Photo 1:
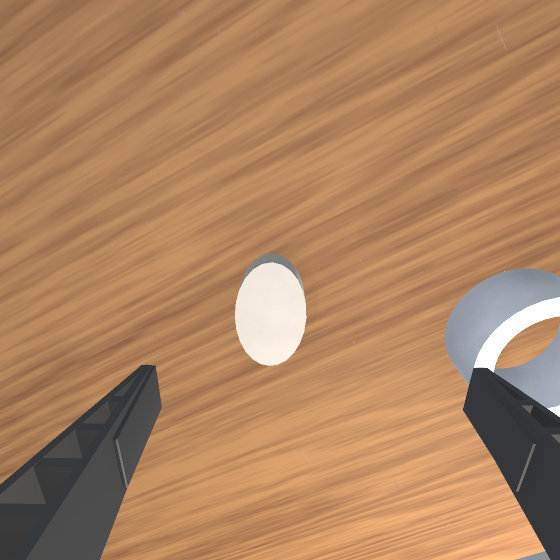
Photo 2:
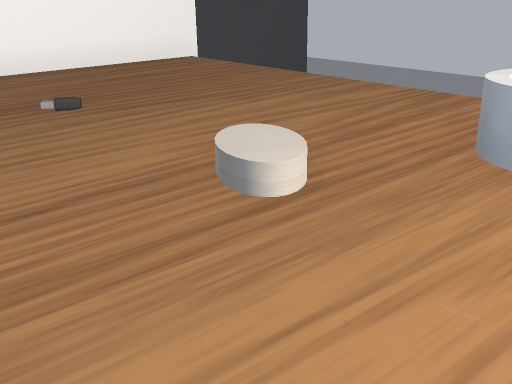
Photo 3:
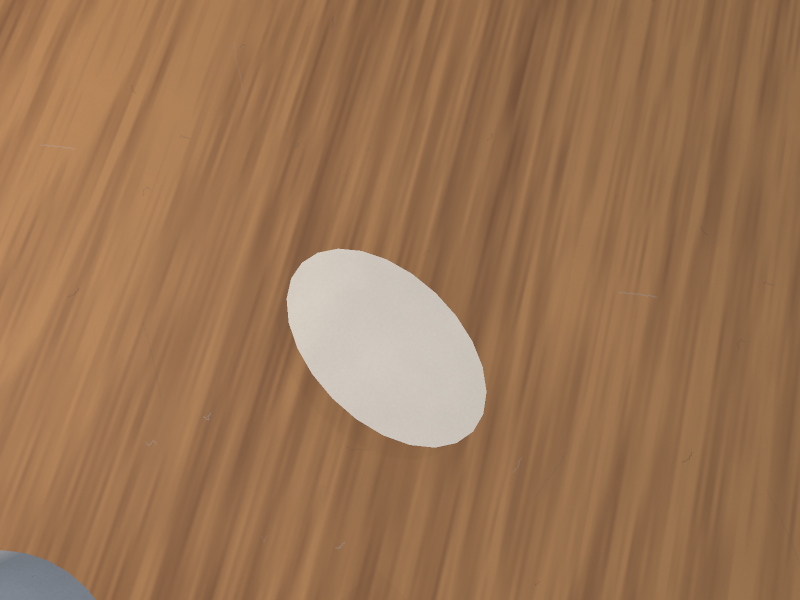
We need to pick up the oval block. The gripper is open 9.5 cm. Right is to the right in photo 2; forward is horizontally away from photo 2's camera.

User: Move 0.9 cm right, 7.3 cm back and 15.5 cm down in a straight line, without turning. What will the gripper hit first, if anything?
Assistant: Nothing
